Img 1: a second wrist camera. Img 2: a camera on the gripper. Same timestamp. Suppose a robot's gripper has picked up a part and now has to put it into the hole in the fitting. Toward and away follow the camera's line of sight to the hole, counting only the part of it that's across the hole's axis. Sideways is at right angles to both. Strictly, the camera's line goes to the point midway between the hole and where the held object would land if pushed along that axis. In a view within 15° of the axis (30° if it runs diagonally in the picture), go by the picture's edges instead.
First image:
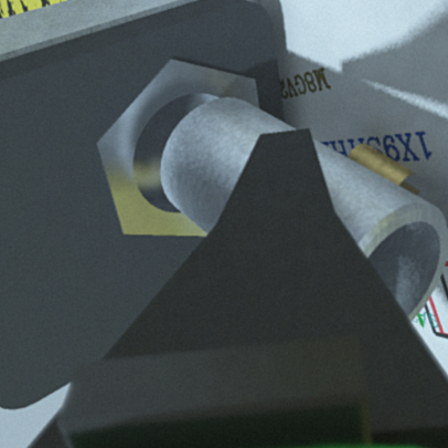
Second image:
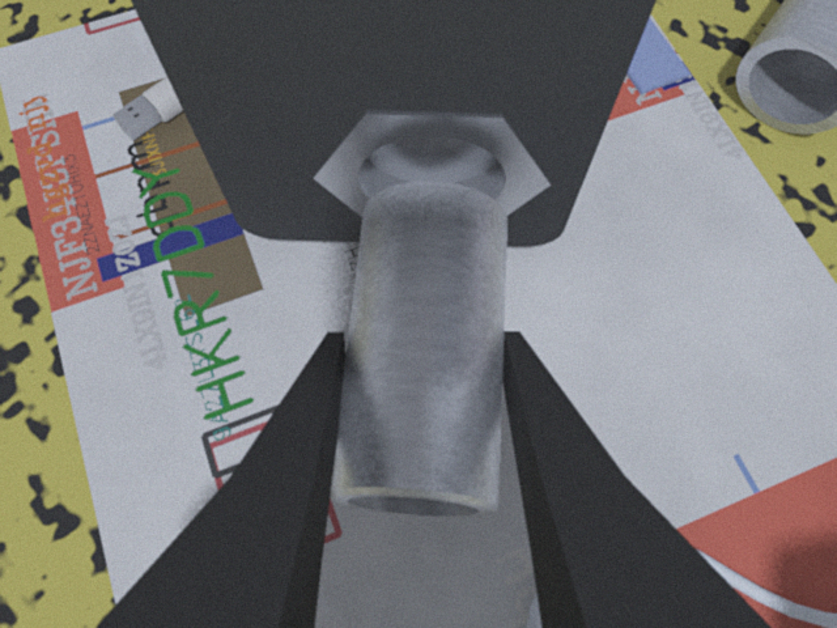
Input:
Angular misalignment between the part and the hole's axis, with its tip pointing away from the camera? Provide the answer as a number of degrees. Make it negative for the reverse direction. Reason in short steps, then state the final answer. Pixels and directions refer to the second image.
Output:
Tip at (435, 221)
50 mm back along its center line: (420, 412)
If it were straight, that would be at (430, 413)
The difference has a component of 0.2 px toward the camera
At about 1.08 px/mm, that's 0.2 / 1.08 = 0.2 mm
Its back end leans asin(0.2 / 50) = 0° that way
Answer: 0
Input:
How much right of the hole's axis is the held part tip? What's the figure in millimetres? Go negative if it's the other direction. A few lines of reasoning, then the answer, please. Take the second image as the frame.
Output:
Tip at (435, 221), hole at (431, 181)
Gap along the axis ≈ 9.7 mm
Pushed straight in, it lands at (436, 188)
Its miss has a component of 4.4 px right
Scale that way ≈ 3.88 px/mm
Offset = 4.4 / 3.88 = 1.1 mm
Answer: 1.1
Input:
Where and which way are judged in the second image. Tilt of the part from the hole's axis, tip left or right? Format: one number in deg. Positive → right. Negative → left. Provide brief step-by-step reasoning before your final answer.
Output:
Tip at (435, 221)
50 mm back along its center line: (420, 412)
If it were straight, that would be at (430, 413)
The difference has a component of 10.0 px left
At about 4.39 px/mm, that's 10.0 / 4.39 = 2.3 mm
Its back end leans asin(2.3 / 50) = 3° that way, so its tip points right
Answer: 3
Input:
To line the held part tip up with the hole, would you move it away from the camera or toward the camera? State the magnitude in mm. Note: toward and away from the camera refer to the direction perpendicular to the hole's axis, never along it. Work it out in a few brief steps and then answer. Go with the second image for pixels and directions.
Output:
The second image: tip at (435, 221), hole at (431, 181)
The first image: tip at (217, 158), hole at (191, 154)
Let g be the gap along the axis, d the offset away from the second image's camera, and s the offset to the right in the second image
s ≈ 1.1 mm
In the second image it looks 9.9 mm out along the axis: 0.84 g + 0.54 d = 9.9
In the first image it looks -3.2 mm across the axis (down is positive): -0.78 d - 0.62 s = -3.2
Solving: g = 9.7 mm, d = 3.2 mm
Answer: 3.2 mm toward
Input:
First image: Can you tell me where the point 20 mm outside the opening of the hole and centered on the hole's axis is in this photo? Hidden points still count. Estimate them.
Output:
(228, 178)
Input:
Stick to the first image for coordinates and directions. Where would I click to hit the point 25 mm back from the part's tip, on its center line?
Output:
(268, 193)
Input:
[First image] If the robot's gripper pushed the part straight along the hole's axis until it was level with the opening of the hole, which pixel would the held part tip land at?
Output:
(199, 147)
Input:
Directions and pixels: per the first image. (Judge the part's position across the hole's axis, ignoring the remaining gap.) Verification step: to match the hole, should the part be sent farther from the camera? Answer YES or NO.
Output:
NO
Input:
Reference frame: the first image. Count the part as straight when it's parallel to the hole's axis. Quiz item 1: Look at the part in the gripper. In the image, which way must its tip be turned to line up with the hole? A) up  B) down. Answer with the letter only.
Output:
B
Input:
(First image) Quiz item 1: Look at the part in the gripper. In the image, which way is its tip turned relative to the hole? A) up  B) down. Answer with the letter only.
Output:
A
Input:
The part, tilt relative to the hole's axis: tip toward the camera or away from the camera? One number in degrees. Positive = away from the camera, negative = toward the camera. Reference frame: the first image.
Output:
-2
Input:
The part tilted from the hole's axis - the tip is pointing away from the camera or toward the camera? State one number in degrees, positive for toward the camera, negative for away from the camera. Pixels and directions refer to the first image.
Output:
2
